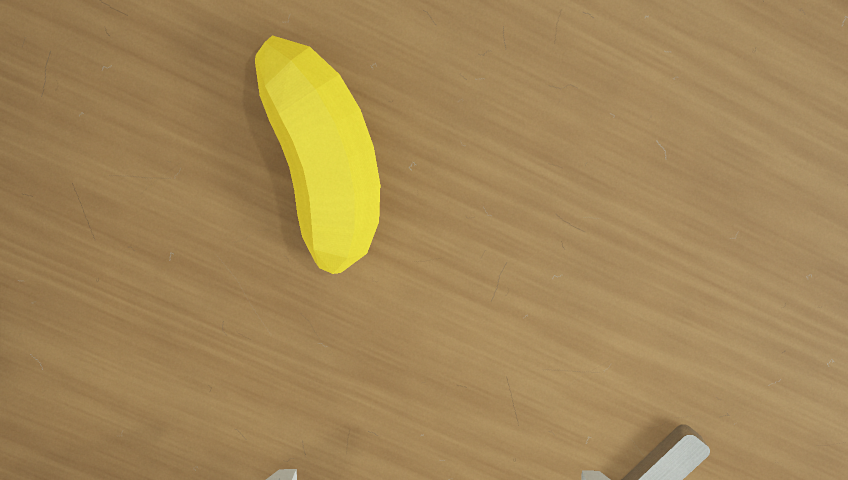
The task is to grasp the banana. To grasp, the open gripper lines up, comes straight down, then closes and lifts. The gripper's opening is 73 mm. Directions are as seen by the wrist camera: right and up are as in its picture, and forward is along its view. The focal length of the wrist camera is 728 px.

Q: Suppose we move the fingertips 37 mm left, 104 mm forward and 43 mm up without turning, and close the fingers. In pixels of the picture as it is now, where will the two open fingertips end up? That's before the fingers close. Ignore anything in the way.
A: (249, 286) and (432, 286)

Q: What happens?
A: The fingers miss it, and close on air.
